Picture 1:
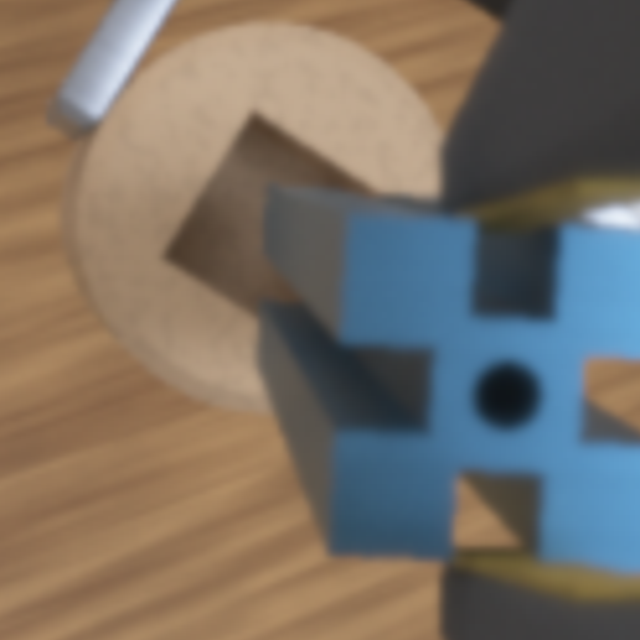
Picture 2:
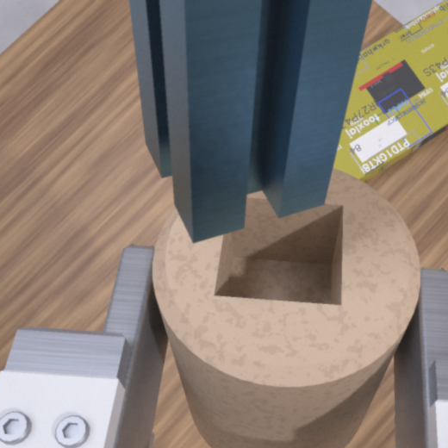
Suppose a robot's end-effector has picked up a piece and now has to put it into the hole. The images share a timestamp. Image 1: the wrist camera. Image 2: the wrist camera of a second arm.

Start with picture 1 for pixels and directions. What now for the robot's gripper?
Tilt the piece's rear end 5 degrees to the right, pivoting on its tip. Roll it 29 degrees clockwise, as seen from its rear end. Shift the piece 5.8 mm to the left and 5.4 mm toward the top of the picture. Then slide it straight in.

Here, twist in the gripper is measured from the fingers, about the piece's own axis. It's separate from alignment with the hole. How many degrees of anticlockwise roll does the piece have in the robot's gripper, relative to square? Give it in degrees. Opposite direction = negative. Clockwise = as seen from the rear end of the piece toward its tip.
-3

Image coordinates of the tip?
(349, 281)

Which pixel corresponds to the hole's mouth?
(279, 230)

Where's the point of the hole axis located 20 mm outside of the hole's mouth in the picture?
(303, 232)

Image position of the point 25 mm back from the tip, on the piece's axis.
(368, 294)

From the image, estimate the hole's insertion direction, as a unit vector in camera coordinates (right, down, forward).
[-0.13, -0.08, 0.99]

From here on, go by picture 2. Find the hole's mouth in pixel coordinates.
(282, 247)

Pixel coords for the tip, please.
(233, 174)

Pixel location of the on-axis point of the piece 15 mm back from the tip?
(237, 91)

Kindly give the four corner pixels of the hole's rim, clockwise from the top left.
(229, 196), (343, 205), (341, 305), (213, 295)

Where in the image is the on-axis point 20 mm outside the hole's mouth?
(287, 168)

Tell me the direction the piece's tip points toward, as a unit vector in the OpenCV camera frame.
[-0.14, 0.59, 0.80]

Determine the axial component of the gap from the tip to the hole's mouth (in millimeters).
16.2

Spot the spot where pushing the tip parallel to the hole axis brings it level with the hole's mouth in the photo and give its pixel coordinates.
(237, 237)

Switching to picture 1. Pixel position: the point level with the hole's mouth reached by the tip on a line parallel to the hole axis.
(327, 276)

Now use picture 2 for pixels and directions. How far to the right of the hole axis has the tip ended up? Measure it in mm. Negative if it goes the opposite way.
-7.7
